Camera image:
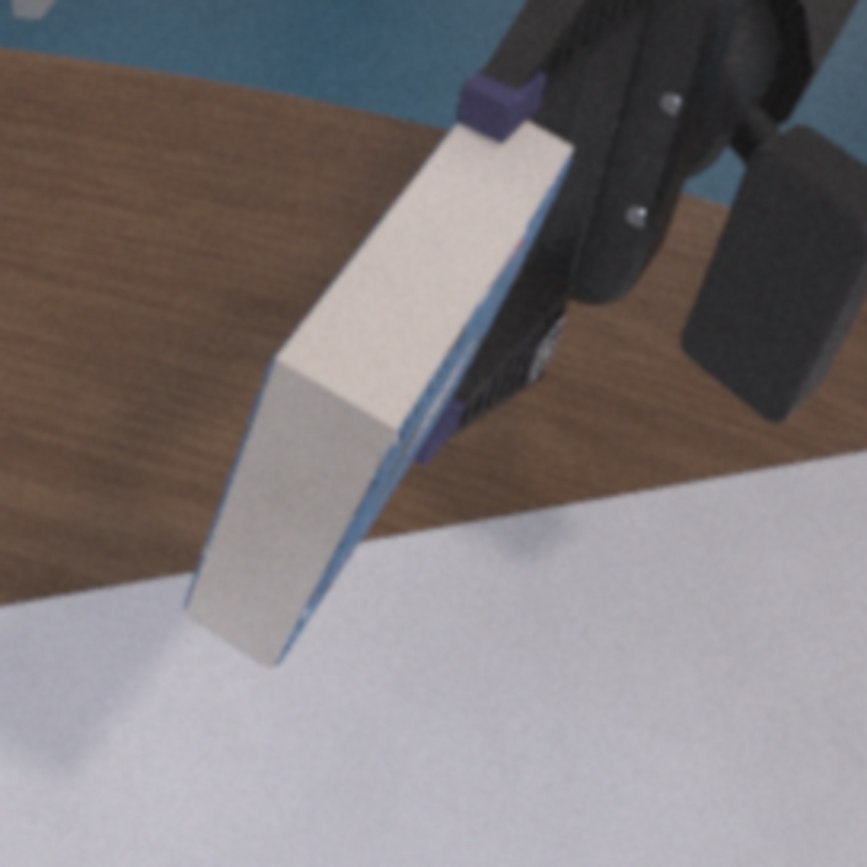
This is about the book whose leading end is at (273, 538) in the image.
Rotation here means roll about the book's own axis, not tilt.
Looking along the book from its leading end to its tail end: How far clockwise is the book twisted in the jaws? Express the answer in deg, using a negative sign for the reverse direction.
9.3
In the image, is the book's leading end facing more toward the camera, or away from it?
toward
